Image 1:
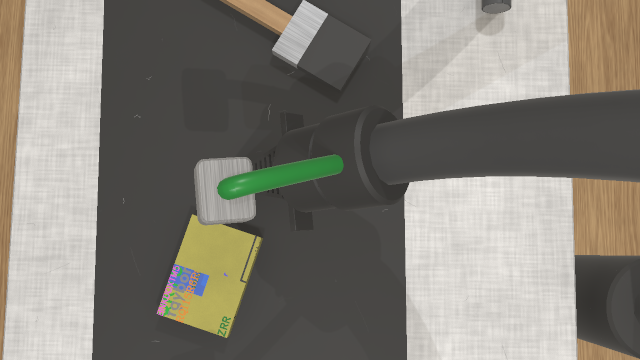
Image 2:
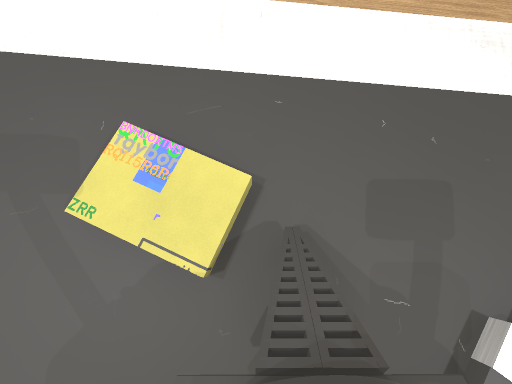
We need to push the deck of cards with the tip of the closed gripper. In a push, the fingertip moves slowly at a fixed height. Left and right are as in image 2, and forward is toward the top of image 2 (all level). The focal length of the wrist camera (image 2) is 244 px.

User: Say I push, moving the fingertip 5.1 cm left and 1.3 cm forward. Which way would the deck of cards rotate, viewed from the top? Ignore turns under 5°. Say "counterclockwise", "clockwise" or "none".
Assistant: none
